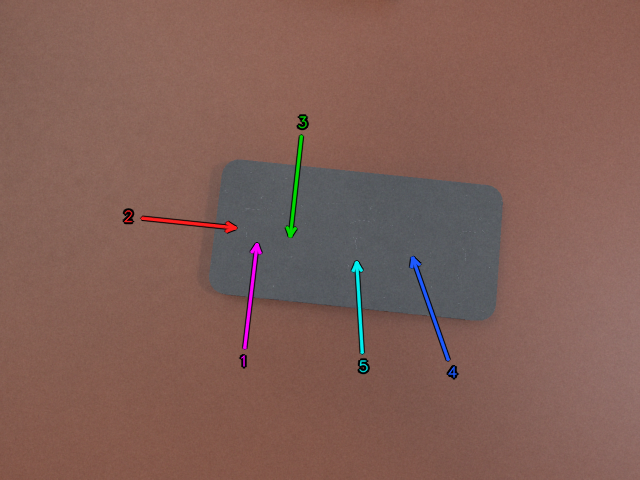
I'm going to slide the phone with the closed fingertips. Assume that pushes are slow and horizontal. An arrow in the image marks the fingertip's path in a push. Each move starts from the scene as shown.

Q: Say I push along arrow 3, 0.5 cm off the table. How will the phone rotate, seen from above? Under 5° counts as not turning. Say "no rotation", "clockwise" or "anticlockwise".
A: anticlockwise

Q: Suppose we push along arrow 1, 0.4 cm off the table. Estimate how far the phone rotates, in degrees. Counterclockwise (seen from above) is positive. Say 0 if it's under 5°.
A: -18
